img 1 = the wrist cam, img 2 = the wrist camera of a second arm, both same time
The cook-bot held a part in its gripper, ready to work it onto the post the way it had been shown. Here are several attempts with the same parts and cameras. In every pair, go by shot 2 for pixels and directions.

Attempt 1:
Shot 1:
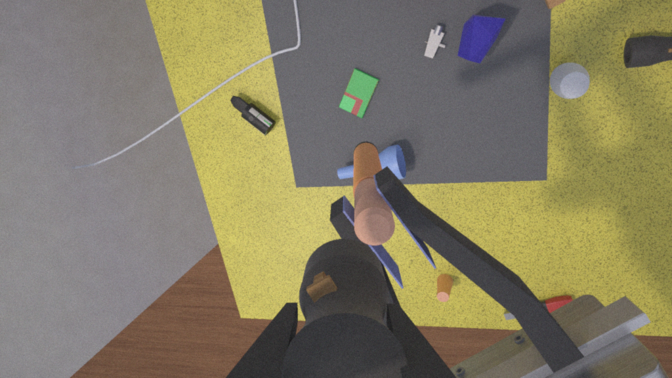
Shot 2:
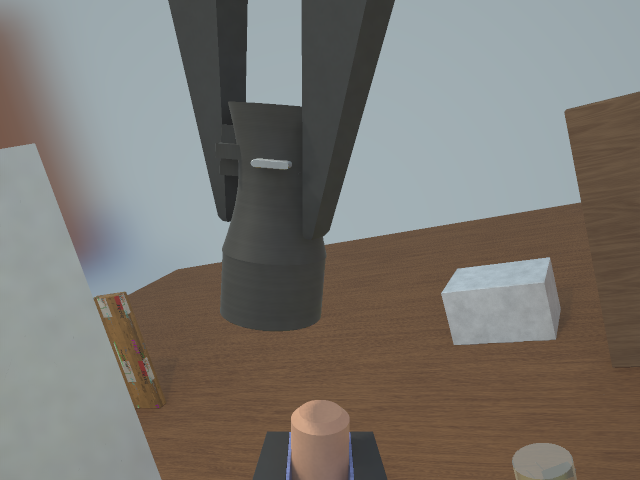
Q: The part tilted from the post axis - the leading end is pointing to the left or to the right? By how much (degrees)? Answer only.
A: Left, 4°
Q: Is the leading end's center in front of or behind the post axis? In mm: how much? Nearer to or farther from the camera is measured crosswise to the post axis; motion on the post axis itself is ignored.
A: Behind, 2 mm
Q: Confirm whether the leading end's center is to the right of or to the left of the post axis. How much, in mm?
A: Left, 12 mm
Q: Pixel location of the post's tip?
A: (320, 411)
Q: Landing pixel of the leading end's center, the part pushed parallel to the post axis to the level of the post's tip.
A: (272, 408)

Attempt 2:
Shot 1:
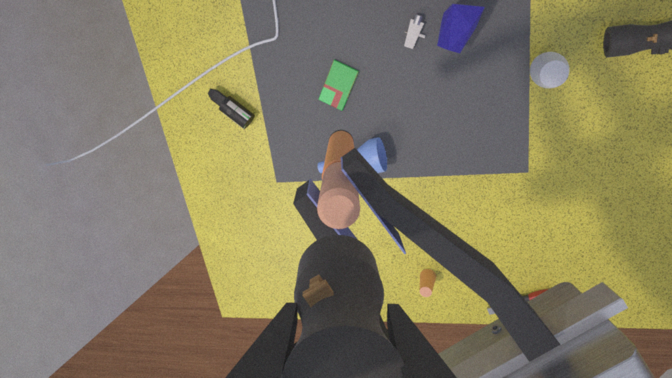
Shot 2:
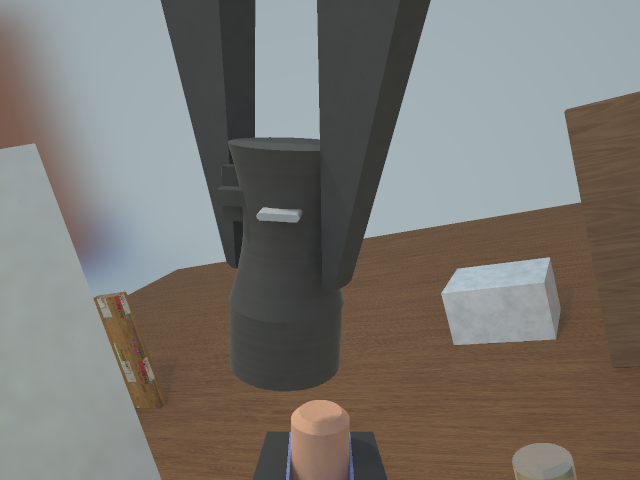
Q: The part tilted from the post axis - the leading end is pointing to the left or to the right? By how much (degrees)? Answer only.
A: Left, 2°
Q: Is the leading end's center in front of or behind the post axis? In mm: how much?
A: In front, 11 mm
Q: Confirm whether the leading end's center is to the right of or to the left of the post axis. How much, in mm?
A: Left, 8 mm
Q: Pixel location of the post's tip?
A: (320, 411)
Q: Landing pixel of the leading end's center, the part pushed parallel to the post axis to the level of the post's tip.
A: (285, 436)
